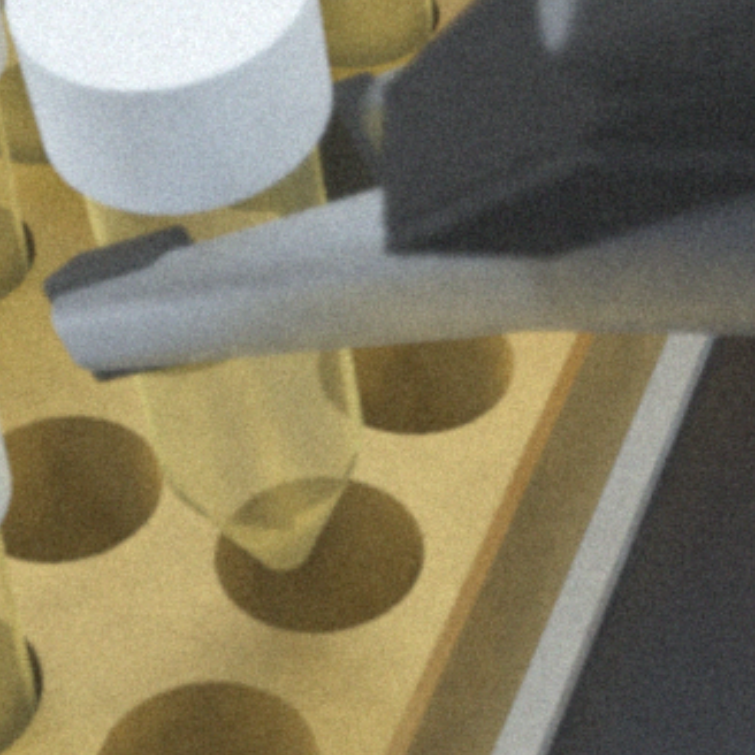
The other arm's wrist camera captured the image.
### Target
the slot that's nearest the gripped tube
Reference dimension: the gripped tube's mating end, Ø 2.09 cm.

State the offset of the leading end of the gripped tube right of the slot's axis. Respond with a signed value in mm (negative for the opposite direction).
-3.7

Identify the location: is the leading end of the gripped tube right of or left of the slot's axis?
Left

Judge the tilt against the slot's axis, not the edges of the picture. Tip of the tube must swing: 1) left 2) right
1

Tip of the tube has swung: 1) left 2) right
2

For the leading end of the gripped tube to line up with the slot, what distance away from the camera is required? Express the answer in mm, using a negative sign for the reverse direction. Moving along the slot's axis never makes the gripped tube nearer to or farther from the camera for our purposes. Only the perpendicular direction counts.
4.8

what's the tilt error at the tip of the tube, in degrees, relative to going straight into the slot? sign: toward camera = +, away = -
-6°

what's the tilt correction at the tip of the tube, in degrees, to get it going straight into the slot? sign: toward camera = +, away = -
+6°
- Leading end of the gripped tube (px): (284, 550)
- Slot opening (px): (319, 552)
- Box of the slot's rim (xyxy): [213, 476, 424, 633]
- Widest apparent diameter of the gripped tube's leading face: 49 px
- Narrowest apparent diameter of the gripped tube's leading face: 39 px
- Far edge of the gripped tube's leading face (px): (282, 530)
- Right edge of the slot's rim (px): (424, 543)
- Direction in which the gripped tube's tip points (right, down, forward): [0.11, 0.59, 0.80]
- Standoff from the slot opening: 6.2 mm
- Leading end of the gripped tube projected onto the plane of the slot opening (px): (288, 588)
